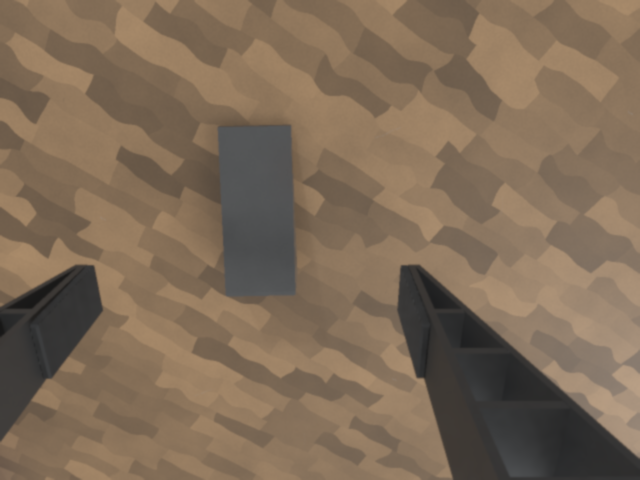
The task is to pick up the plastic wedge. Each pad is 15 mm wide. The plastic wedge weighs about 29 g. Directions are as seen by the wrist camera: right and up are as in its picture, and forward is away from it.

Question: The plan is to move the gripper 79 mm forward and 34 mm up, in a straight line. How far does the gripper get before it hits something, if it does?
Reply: All the way

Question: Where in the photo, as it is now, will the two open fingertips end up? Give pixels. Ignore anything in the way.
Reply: [177, 195] and [369, 195]

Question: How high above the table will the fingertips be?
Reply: 14 mm

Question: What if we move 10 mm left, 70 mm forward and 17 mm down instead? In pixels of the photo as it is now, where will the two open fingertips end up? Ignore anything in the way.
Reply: [148, 310] and [348, 310]

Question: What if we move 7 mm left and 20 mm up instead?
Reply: [75, 216] and [374, 216]
